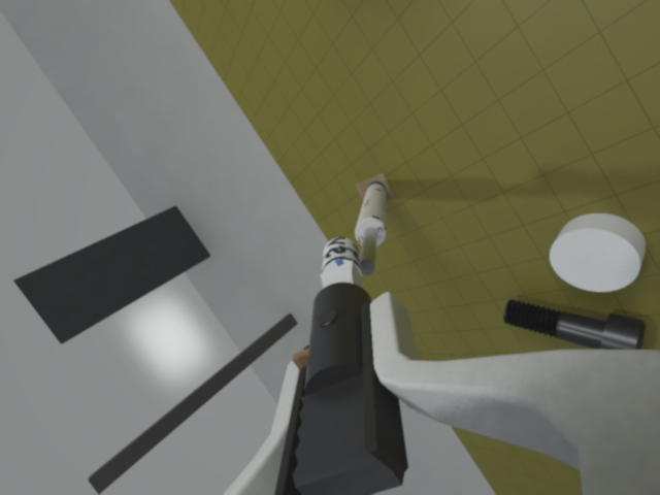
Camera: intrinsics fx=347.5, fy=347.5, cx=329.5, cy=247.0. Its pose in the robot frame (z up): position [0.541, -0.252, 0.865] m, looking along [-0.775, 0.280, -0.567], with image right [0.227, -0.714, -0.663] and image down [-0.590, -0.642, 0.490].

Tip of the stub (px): (366, 267)
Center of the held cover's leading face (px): (341, 253)
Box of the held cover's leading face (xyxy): [323, 237, 358, 268]
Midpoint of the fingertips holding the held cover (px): (344, 333)
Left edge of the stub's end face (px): (357, 265)
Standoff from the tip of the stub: 1.0 mm
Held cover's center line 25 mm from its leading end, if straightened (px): (328, 288)
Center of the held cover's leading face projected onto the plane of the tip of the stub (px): (341, 252)
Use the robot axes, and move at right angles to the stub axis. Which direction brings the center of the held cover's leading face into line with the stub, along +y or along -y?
-y
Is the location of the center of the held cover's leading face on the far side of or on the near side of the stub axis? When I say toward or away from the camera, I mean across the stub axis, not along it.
Near side
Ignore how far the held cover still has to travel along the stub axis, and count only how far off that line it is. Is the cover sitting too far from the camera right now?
No
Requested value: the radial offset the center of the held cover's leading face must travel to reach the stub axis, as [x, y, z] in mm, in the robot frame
[-1.3, -8.3, -3.0]
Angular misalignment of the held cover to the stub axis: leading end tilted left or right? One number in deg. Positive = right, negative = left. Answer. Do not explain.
-9
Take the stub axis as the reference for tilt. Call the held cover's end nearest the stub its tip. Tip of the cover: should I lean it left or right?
Right.
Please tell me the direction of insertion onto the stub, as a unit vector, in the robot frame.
[-0.51, 0.36, -0.78]
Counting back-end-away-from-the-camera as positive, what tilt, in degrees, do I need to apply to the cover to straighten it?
-5 degrees
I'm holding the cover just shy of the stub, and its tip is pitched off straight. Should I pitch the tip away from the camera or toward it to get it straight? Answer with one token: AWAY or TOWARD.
AWAY
